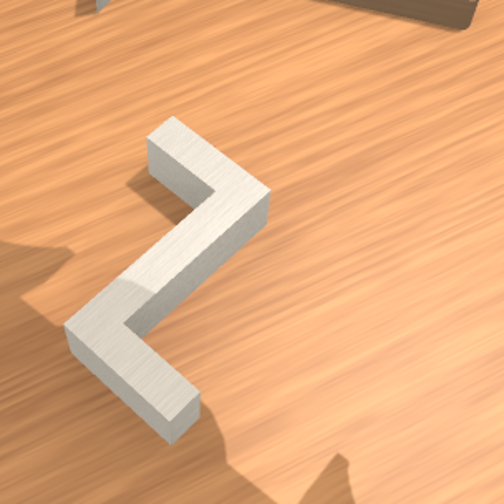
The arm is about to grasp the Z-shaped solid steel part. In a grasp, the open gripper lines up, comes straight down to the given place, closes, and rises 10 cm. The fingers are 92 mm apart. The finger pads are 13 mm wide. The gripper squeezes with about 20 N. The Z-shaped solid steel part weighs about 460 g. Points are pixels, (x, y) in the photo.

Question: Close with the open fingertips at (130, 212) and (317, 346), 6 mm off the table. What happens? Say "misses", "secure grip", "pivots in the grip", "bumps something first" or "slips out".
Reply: secure grip
